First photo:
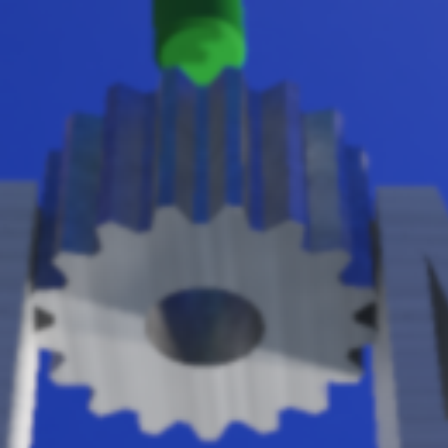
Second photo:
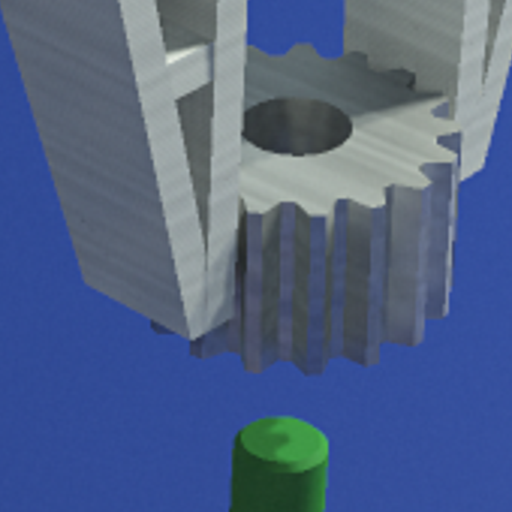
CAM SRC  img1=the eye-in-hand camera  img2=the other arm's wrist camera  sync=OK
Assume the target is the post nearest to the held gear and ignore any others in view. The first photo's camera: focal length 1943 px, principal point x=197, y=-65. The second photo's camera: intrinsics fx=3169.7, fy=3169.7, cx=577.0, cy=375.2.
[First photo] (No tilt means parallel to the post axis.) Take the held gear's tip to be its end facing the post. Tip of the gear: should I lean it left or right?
Left.

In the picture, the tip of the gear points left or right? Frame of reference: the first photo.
right
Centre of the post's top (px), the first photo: x=199, y=57
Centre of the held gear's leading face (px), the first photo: x=206, y=185
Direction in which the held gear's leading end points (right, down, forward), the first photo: [0.01, -0.62, 0.79]
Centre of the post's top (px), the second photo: x=281, y=438
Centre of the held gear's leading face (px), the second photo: x=291, y=282
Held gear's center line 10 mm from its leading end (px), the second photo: x=294, y=177
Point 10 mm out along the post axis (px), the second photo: x=287, y=339
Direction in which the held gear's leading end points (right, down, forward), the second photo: [-0.07, 0.81, 0.58]
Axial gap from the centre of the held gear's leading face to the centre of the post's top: 15.6 mm
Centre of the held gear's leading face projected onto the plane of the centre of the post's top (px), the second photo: x=282, y=439
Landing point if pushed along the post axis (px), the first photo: x=199, y=57
